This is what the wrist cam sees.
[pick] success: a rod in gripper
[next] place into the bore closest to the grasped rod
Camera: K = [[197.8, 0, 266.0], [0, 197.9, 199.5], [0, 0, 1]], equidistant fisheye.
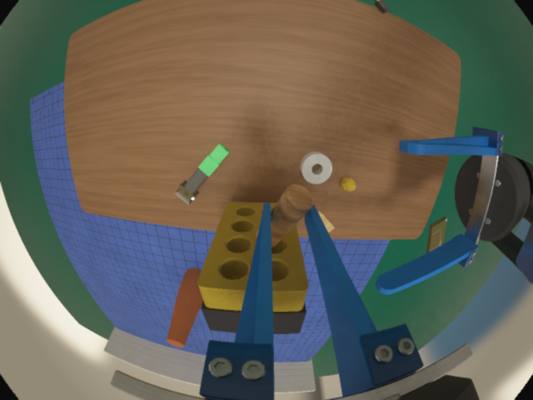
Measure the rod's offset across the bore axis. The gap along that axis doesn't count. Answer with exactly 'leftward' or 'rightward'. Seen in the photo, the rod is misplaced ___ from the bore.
leftward
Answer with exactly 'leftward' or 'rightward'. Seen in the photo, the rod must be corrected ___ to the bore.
rightward
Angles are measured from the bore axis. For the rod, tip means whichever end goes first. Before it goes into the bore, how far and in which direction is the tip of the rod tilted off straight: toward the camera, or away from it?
25.0° away from the camera
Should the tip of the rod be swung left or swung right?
It should be swung right.
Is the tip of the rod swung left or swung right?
It's swung left.
